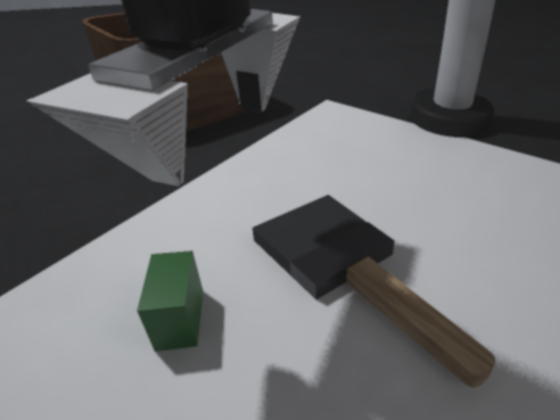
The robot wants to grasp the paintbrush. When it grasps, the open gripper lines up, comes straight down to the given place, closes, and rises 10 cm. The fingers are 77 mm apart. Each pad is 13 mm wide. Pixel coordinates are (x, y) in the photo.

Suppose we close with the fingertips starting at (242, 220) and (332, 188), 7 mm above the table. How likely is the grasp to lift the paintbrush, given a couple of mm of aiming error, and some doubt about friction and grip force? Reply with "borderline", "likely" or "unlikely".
unlikely
